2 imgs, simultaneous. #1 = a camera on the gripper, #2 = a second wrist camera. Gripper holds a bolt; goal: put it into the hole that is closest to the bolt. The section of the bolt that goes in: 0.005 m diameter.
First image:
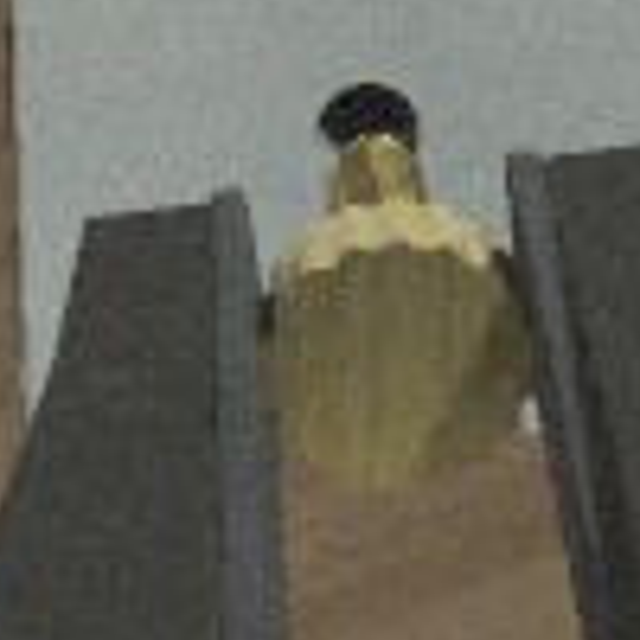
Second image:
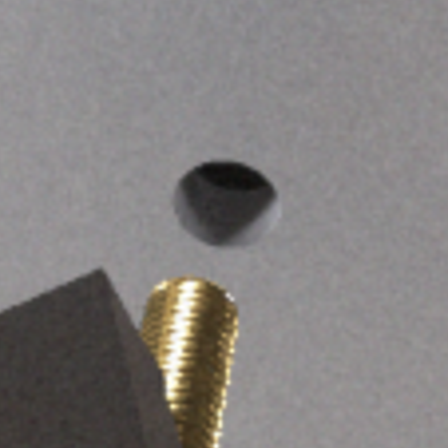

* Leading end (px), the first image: [374, 178]
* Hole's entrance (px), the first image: [368, 132]
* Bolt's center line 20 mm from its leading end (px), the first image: [395, 338]
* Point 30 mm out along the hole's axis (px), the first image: [397, 360]
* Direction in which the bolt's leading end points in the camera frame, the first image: [-0.01, -0.27, 0.96]
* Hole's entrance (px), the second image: [226, 205]
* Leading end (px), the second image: [192, 311]
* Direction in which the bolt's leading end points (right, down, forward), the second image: [0.18, -0.59, 0.79]
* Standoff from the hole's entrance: 9.4 mm
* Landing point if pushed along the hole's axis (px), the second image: [213, 208]
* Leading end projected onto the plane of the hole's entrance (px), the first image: [367, 119]
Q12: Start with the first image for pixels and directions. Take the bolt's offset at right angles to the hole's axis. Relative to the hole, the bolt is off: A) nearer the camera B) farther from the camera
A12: A
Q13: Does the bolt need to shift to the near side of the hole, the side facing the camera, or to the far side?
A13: far
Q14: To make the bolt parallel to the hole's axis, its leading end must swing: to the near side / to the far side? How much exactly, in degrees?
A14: 0°
